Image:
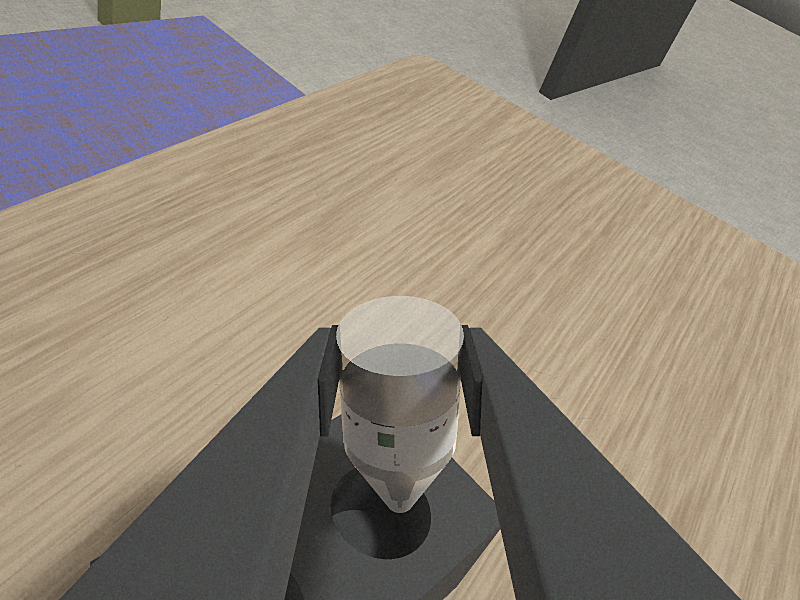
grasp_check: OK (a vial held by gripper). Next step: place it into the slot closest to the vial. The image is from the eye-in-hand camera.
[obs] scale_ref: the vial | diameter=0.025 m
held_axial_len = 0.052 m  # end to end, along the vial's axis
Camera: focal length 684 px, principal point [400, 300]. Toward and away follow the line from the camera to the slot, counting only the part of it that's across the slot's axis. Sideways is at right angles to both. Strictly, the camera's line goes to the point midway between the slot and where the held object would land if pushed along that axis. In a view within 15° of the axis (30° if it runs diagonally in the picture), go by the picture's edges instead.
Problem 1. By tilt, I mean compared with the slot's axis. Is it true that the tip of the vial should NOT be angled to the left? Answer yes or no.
no

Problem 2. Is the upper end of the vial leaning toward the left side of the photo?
Yes

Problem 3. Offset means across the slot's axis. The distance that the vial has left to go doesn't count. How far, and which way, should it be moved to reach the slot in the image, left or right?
3.1 mm left

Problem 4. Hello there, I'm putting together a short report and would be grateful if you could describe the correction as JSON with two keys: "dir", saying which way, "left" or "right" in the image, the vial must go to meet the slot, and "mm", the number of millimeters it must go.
{"dir": "left", "mm": 3.1}

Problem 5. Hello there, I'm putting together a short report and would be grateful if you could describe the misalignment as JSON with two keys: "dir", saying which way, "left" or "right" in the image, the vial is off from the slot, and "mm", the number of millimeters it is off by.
{"dir": "right", "mm": 3.1}
